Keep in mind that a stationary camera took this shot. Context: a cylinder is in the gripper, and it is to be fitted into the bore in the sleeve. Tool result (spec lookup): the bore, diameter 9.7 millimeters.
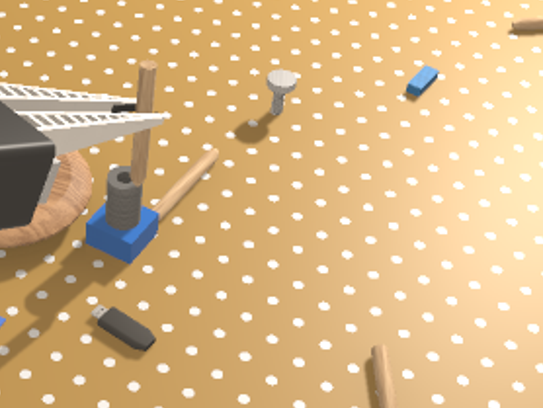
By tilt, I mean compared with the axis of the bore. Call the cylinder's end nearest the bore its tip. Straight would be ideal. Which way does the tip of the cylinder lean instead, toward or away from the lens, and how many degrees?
Toward the lens, 5°
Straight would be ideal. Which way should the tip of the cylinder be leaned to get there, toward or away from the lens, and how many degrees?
Away from the lens, 5°
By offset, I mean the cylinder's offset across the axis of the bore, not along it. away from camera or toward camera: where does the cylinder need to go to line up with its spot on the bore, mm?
away from camera, 6.9 mm
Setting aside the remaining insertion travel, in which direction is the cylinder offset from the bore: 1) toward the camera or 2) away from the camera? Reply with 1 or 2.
1
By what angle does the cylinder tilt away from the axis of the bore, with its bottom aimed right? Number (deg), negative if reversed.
-1
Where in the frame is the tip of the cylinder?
[137, 184]
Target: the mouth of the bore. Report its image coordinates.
[125, 177]
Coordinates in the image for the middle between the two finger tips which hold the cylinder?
[151, 111]
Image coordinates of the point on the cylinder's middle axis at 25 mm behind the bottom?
[140, 146]
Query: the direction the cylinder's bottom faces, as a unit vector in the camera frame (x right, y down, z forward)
[-0.04, 0.78, 0.63]
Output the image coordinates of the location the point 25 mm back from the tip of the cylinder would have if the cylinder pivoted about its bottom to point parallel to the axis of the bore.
[139, 149]
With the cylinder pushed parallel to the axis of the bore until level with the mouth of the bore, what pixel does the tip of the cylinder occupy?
[137, 186]
